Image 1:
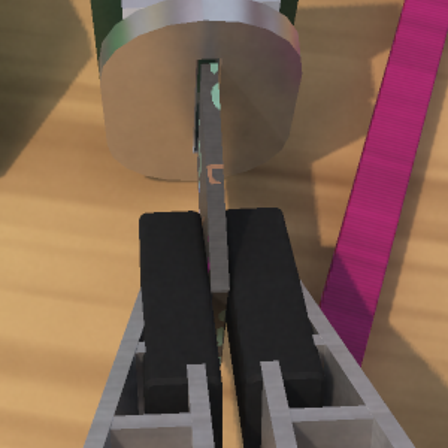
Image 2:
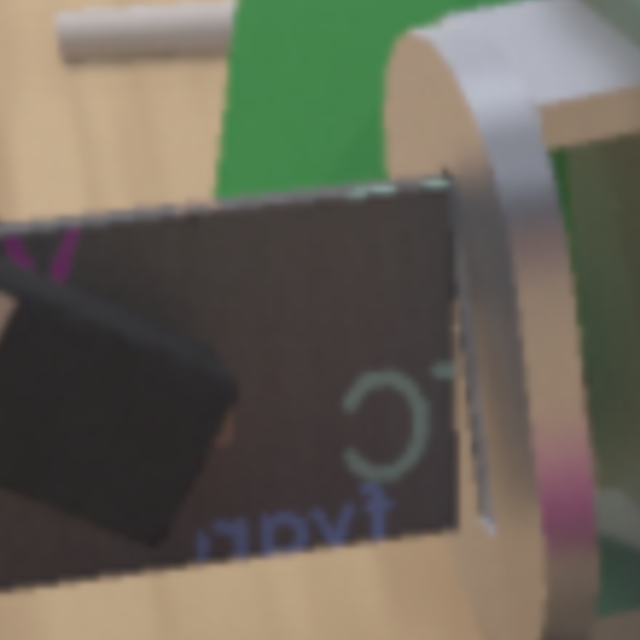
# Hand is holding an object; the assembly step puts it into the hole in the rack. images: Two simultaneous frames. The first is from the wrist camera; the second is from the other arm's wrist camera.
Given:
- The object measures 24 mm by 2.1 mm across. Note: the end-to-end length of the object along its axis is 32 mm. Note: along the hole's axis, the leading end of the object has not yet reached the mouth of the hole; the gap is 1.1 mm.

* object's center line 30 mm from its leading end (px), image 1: [215, 317]
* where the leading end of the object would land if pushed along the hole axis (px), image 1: [206, 109]
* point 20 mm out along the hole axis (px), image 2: [173, 414]
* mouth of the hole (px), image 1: [206, 109]
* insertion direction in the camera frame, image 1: [-0.04, -0.92, 0.38]
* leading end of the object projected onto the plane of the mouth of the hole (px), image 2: [468, 351]
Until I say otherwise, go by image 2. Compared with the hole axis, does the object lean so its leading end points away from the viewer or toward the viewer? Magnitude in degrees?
away, 0.3 deg
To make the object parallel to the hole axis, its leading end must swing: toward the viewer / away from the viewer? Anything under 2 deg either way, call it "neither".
neither
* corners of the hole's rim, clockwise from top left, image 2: [441, 166], [455, 179], [493, 531], [480, 516]
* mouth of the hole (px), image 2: [468, 352]
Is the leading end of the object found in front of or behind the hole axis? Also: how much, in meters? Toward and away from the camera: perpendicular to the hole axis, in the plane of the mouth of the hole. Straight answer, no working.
0.0000 m
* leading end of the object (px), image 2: [452, 355]
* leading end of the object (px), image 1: [206, 116]
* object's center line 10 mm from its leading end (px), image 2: [303, 373]
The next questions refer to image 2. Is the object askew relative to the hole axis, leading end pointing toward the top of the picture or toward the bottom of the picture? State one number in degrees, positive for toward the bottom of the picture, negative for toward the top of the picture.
4.7
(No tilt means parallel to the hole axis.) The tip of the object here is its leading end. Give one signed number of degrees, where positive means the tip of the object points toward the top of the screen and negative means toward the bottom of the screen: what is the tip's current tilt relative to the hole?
-4.7
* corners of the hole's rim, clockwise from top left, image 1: [198, 60], [219, 59], [212, 151], [194, 152]
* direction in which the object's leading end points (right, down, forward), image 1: [-0.01, -0.89, 0.45]
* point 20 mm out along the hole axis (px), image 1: [215, 243]
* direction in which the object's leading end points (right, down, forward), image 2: [0.93, -0.16, 0.33]
